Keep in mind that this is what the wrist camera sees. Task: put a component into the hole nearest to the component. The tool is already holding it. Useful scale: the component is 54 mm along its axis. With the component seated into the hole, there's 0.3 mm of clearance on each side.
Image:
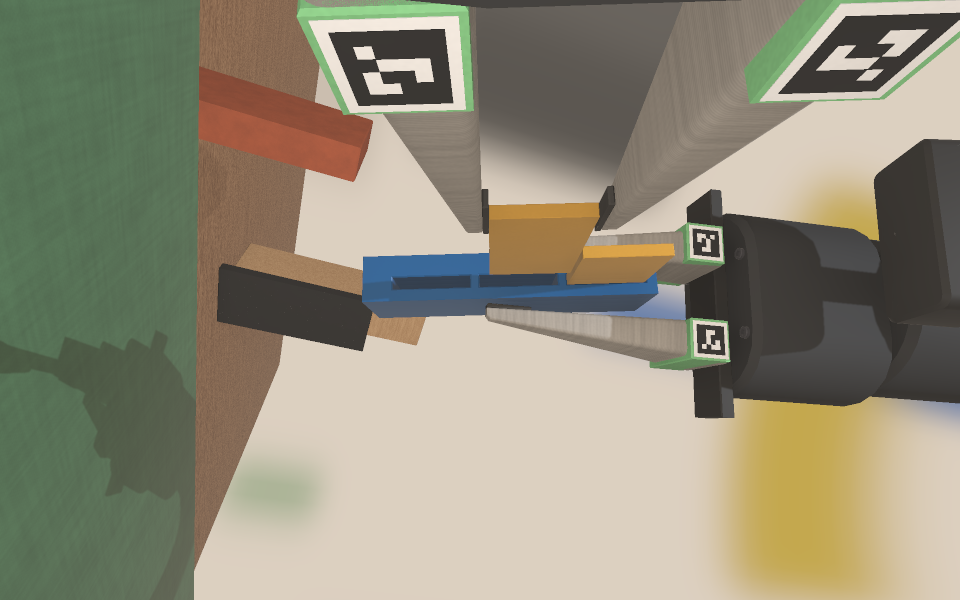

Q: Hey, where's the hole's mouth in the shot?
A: (518, 279)
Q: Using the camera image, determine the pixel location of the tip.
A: (529, 268)
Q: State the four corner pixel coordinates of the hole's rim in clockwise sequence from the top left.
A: (479, 274), (557, 272), (558, 284), (479, 286)
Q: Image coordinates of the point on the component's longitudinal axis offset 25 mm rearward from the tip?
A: (535, 246)
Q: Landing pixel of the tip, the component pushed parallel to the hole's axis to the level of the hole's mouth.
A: (527, 274)
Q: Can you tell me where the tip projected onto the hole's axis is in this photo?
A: (519, 273)
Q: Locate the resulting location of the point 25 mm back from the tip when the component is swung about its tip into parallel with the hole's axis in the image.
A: (535, 247)
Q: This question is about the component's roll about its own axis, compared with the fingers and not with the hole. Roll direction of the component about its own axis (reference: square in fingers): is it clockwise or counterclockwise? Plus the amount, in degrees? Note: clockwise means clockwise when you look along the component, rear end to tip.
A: 0°
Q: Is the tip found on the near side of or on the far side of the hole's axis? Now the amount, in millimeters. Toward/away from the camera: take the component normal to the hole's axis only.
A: 2.8 mm to the far side
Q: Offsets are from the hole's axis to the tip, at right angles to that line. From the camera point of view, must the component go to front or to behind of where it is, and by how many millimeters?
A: To front, 2.8 mm
